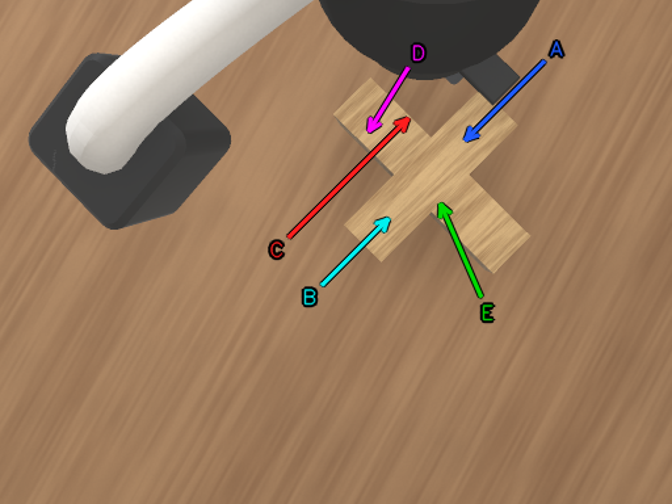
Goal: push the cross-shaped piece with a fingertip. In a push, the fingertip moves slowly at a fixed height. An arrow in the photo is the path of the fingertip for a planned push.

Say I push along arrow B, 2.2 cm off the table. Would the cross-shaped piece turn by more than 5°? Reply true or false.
false
